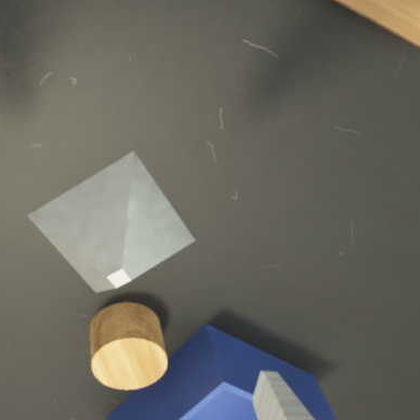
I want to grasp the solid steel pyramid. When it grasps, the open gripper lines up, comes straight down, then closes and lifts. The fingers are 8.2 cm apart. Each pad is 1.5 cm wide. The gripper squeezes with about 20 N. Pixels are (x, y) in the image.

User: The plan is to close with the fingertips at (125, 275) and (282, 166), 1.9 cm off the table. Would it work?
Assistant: No.
